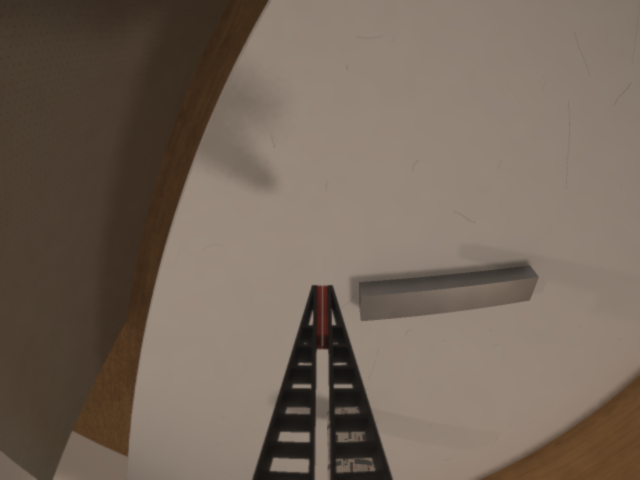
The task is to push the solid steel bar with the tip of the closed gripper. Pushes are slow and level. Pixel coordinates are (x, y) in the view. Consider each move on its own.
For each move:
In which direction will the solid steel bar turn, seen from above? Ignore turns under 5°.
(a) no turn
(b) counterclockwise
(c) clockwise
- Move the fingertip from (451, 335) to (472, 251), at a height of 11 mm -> b
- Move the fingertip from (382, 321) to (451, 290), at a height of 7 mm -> c
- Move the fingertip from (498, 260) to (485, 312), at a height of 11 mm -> c
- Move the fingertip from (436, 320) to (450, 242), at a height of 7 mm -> c
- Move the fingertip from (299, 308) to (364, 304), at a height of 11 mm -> a
